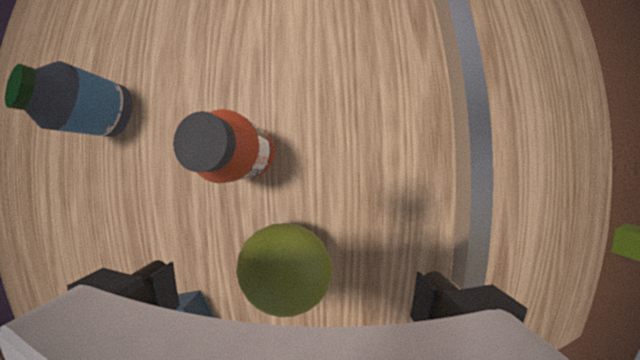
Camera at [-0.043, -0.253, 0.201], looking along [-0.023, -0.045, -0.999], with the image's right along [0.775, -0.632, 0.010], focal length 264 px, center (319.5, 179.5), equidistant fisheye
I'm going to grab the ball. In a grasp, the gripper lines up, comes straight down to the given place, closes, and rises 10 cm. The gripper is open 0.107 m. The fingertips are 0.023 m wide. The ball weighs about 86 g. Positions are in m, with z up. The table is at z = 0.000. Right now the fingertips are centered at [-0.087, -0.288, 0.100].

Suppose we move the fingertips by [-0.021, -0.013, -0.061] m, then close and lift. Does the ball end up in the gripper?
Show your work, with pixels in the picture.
Open fingertips: [213, 278] and [368, 285]
Their height above the table: 0.039 m
Way in: clear.
The fingers overlap it by 0.026 m from their tips.
Width at the pads: 0.063 m
Once gripped, the pads press on it about 10° from head-on.
Weight: about 86 g
Center of mass: [284, 270], 0.007 m horizontally from the middle of where it's gripped
The pads can hold that.
Answer: Yes

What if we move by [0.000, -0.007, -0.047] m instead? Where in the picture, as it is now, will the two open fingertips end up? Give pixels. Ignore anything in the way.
[220, 262] and [393, 267]

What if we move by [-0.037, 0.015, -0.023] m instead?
[145, 278] and [325, 299]
